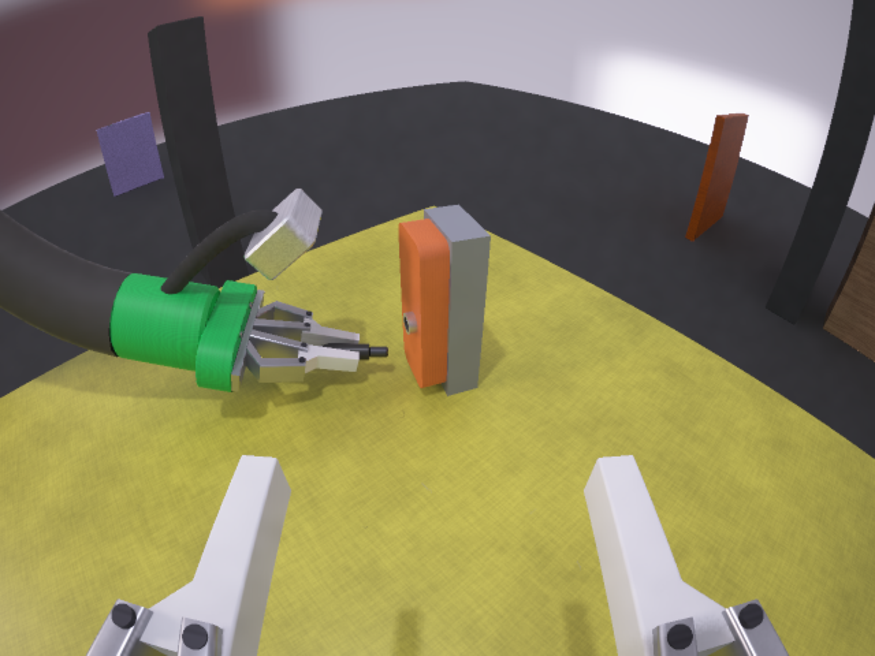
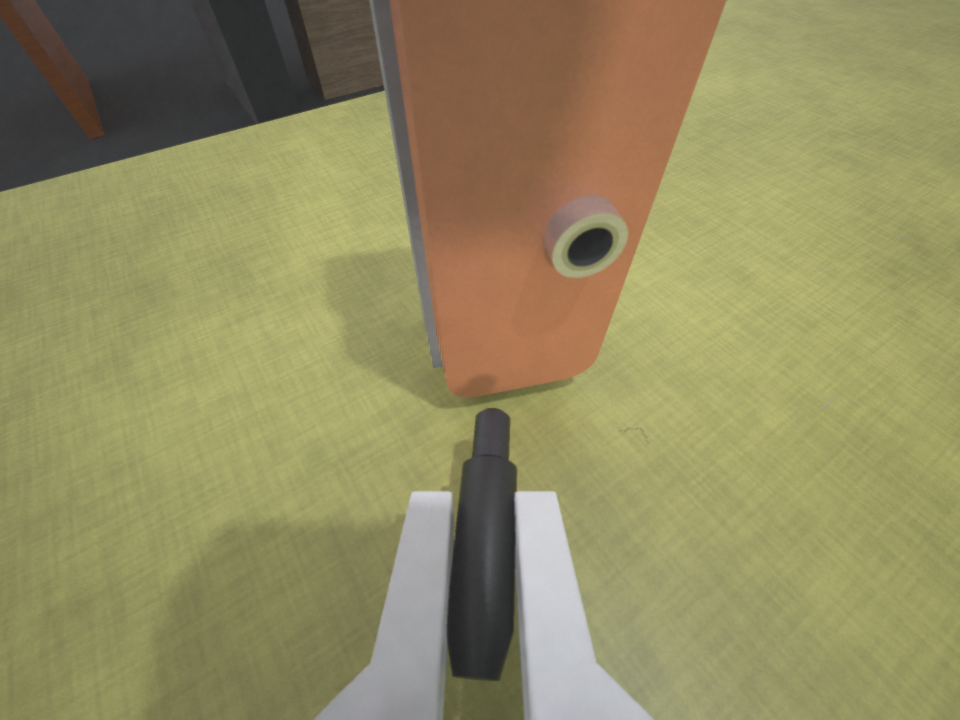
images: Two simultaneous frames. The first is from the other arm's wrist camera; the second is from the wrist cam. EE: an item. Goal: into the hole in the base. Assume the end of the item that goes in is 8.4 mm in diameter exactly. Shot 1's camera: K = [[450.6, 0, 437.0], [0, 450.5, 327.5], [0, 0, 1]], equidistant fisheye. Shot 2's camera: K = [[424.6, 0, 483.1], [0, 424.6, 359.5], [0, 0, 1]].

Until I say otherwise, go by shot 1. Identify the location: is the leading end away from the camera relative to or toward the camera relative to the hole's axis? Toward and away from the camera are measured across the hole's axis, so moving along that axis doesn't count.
Away

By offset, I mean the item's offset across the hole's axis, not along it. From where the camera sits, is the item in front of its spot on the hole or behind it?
behind

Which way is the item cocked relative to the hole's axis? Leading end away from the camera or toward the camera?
Toward

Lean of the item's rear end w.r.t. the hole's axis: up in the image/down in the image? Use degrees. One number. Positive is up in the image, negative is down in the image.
13.3
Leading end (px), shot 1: [388, 351]
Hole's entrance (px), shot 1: [406, 323]
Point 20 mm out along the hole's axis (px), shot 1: [376, 330]
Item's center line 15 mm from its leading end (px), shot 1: [367, 351]
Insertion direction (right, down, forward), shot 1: [0.94, -0.21, 0.28]
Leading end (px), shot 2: [493, 414]
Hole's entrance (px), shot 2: [590, 247]
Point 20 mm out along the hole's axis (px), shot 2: [636, 326]
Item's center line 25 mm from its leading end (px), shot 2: [486, 518]
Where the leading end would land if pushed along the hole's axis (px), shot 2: [484, 382]
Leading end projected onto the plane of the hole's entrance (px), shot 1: [400, 349]

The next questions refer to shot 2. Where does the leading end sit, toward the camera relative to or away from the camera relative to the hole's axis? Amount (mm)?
Away, 30.5 mm

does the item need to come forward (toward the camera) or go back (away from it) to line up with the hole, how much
forward, 30.5 mm
